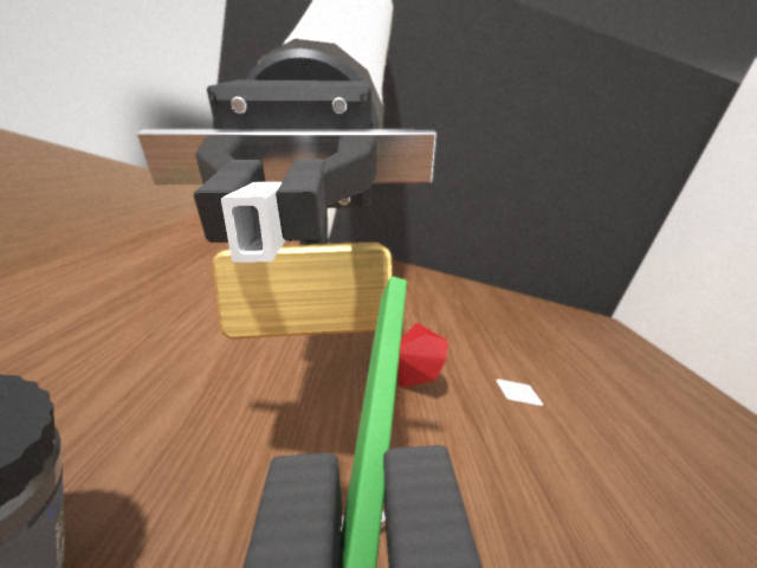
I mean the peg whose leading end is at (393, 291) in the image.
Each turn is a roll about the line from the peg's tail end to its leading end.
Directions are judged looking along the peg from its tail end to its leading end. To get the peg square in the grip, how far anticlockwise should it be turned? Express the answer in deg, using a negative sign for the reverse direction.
14
